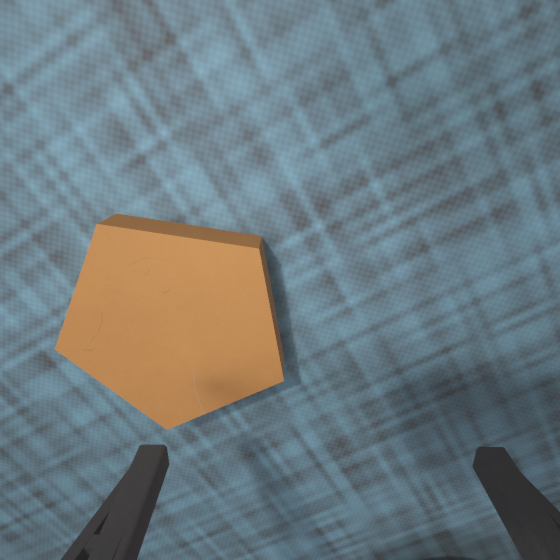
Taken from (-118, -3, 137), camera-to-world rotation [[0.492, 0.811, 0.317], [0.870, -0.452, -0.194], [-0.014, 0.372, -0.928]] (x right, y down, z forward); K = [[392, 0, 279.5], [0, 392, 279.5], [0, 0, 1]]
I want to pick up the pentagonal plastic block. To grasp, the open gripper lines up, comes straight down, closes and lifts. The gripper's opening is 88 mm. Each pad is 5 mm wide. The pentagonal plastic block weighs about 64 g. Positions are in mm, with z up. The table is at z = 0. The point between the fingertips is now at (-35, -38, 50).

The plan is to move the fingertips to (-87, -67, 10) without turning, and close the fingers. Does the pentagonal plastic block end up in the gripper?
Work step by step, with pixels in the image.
Open fingertips: (48, 300) and (294, 300)
Their height above the table: 10 mm
Way in: clear.
The fingers overlap it by 5 mm from their tips.
Width at the pads: 71 mm
Once gripped, the pads press on it about 20° from head-on.
Weight: about 64 g
Center of mass: (178, 322), 10 mm horizontally from the middle of where it's gripped
The pads can hold that.
Answer: Yes

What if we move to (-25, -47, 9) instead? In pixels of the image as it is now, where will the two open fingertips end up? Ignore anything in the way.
(194, 399) and (414, 400)

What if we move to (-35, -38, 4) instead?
(200, 364) and (422, 365)
